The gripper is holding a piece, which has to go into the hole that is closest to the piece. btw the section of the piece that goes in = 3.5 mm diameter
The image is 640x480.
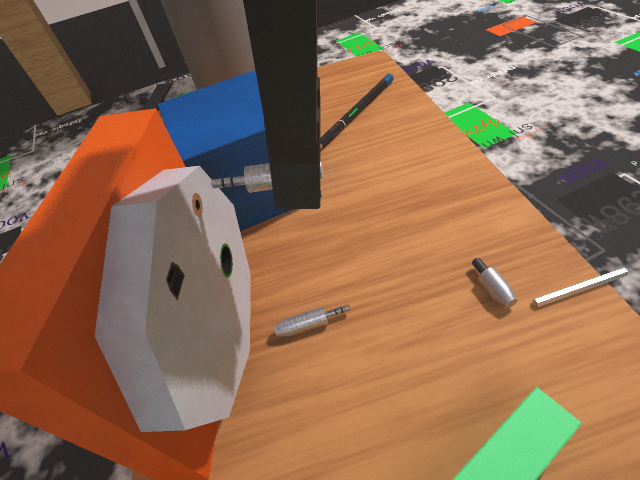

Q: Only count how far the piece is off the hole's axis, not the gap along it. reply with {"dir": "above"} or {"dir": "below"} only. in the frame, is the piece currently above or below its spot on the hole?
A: {"dir": "above"}
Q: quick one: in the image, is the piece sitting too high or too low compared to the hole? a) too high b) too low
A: a
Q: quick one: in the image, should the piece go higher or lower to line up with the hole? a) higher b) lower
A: b
